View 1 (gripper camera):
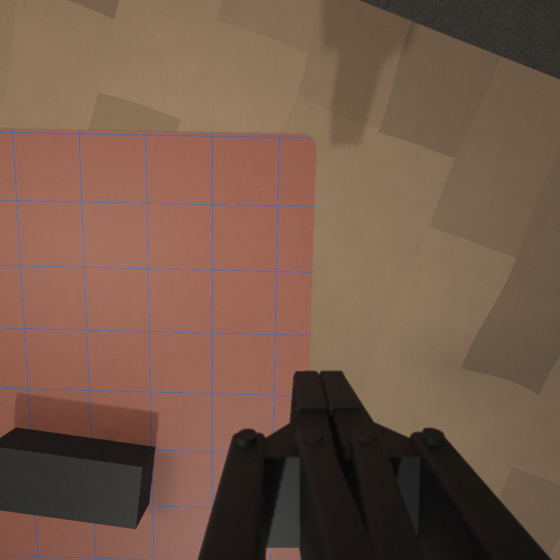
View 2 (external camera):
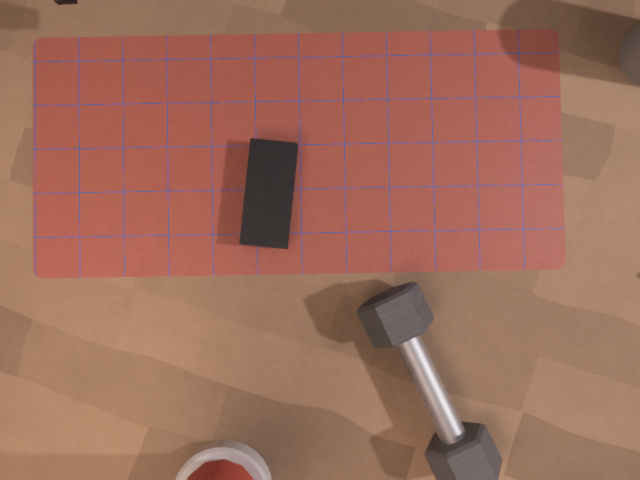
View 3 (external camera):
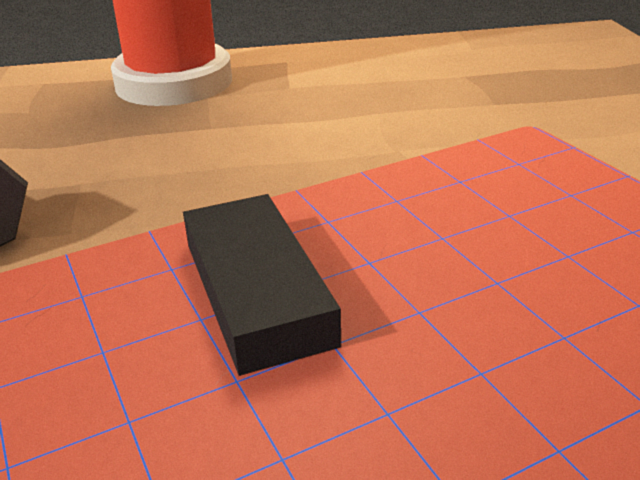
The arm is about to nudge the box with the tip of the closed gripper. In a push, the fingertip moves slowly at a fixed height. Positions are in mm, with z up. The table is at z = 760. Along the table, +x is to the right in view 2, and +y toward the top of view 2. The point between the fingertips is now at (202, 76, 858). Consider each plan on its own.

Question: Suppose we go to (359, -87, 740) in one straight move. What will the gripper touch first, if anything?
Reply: The box

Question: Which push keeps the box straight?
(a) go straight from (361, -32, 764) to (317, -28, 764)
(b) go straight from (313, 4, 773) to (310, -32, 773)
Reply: (b)

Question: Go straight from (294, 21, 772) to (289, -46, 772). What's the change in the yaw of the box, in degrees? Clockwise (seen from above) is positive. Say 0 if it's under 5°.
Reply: -12

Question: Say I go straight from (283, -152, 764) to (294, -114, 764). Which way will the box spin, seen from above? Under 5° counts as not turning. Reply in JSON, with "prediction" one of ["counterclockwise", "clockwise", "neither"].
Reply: {"prediction": "neither"}

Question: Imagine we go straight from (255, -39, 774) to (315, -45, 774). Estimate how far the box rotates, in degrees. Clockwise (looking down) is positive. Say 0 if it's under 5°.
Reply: 37

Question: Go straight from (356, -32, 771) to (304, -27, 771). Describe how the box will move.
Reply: It slides, and turns counterclockwise by about 35° (seen from above).

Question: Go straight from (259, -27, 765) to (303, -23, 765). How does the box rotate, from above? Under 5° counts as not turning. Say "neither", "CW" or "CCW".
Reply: CW

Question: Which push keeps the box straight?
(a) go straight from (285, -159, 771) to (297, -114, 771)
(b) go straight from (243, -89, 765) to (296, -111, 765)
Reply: (a)
